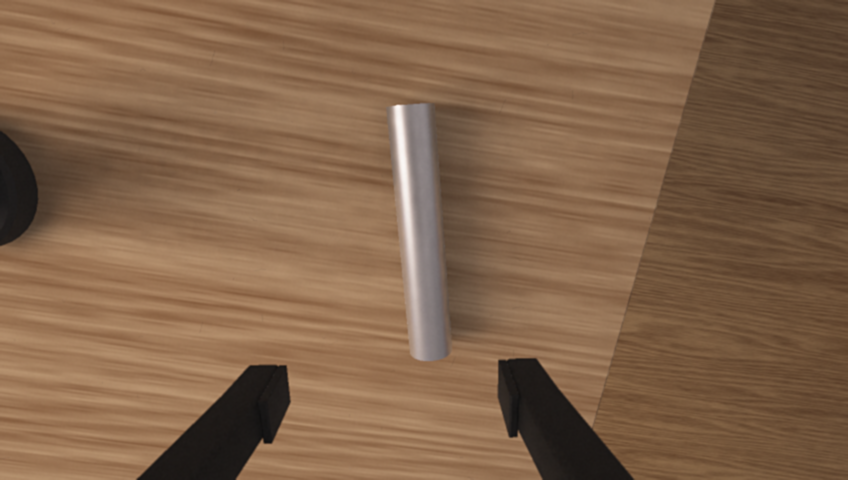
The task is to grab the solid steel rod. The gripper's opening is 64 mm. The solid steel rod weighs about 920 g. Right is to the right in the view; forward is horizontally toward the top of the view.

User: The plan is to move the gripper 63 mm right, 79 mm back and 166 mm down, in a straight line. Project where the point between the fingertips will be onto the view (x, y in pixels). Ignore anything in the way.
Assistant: (499, 352)

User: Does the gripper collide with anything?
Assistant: Yes

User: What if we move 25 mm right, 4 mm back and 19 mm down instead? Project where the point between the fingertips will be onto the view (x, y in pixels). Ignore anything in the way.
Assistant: (468, 359)

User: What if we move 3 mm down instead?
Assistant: (394, 375)
